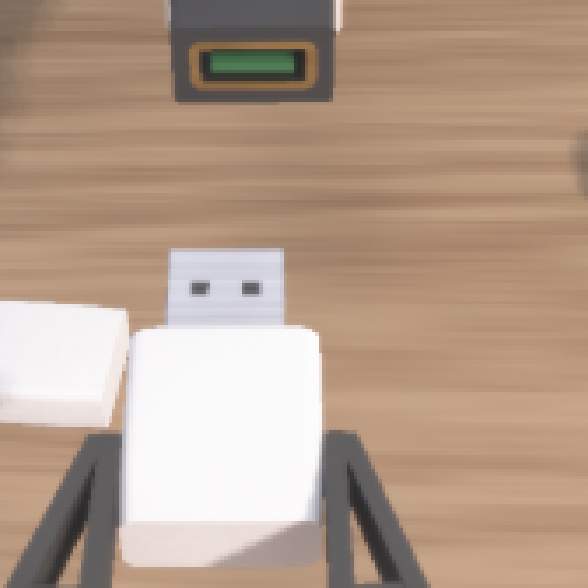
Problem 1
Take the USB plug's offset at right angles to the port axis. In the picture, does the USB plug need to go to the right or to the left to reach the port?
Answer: It needs to go to the right.

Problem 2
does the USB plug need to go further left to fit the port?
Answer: no

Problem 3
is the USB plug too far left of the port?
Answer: yes

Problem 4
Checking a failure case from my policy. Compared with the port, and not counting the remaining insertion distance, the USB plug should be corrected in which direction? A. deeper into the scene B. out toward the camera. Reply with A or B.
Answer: B

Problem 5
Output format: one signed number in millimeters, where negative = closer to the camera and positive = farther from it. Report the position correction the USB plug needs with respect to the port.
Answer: -4

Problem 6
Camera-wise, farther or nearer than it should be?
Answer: Farther
